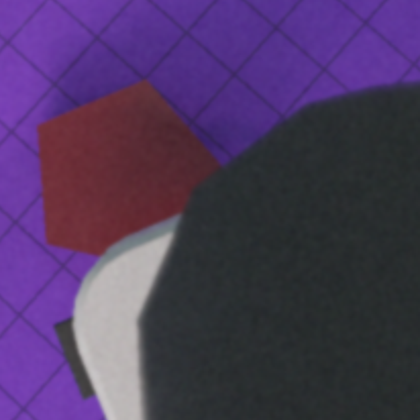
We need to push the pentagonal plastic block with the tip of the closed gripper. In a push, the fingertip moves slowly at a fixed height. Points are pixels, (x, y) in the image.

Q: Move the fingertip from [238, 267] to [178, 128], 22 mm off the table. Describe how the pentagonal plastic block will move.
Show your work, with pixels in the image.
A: In the image, it goes mostly up.
The center of mass is at [123, 178].
The push's line passes right of the center of mass.
Pushing up, right of the center of mass, turns it counterclockwise.
Answer: It slides, and turns counterclockwise by about 35° (seen from above).
